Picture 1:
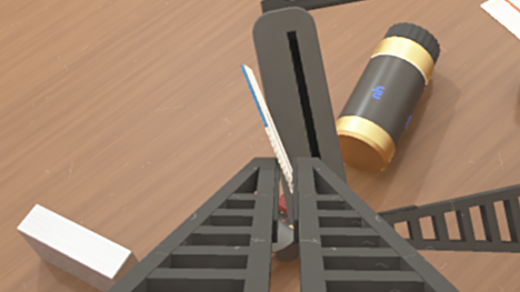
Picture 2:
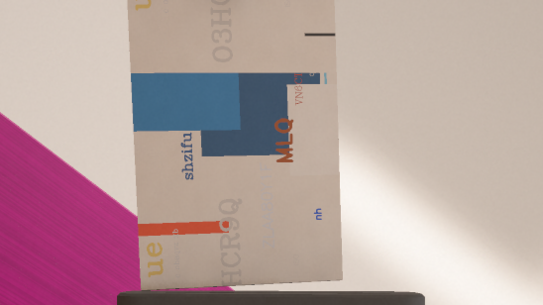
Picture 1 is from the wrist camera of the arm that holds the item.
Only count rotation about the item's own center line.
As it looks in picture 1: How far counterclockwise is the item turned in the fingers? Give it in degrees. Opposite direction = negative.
23
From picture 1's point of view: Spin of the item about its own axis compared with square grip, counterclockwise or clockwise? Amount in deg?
23 degrees counterclockwise
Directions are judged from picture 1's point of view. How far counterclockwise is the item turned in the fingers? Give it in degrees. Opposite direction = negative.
23
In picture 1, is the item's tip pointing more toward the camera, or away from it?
Away
